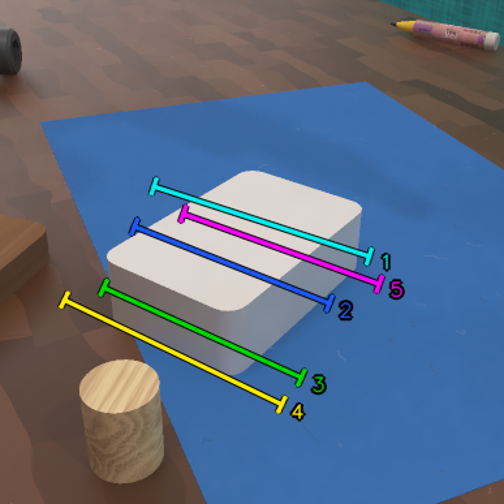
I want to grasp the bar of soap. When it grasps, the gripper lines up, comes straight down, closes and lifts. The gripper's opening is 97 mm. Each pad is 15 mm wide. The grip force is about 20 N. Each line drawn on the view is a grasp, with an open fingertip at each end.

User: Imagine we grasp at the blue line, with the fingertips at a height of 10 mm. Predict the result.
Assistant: It's held firmly, and lifts cleanly.
